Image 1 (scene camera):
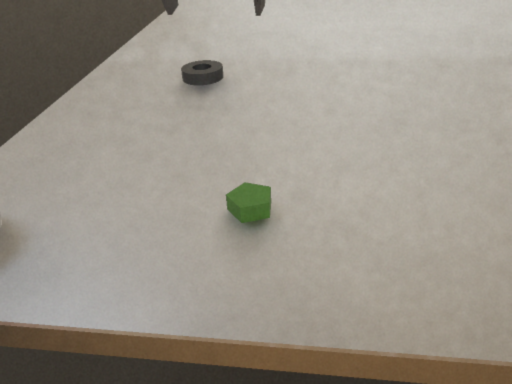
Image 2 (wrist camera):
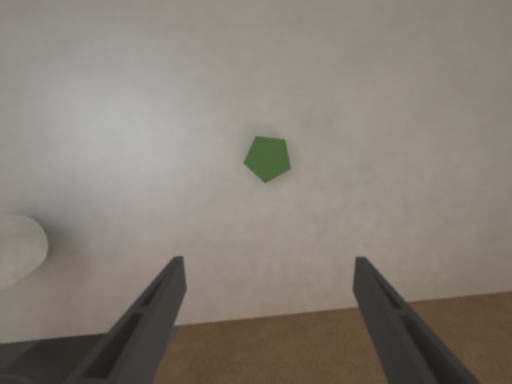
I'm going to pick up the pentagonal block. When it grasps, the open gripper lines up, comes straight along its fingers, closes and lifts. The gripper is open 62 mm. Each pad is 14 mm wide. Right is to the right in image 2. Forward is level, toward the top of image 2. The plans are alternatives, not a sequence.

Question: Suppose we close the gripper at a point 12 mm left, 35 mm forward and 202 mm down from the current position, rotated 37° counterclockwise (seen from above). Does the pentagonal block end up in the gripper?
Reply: No.

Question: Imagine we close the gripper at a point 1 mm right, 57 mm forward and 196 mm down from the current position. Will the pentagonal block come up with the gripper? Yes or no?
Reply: Yes

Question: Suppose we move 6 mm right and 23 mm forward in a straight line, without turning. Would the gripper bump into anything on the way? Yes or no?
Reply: No
